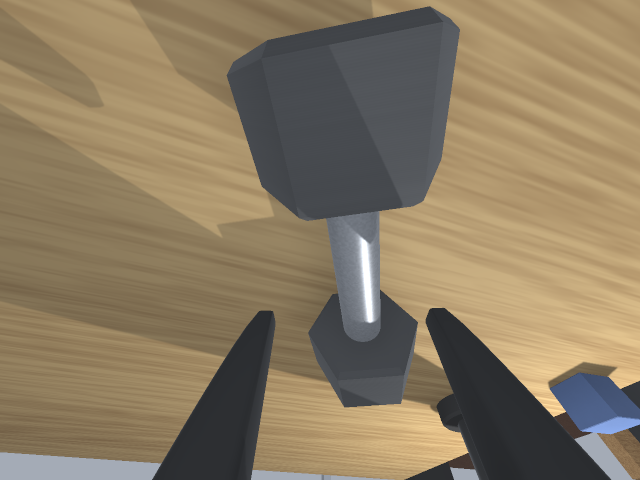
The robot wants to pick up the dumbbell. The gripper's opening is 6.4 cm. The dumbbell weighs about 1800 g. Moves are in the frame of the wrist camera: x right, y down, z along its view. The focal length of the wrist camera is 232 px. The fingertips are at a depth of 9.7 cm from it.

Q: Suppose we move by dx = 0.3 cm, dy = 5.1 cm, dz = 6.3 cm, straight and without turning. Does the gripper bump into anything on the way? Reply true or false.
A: true
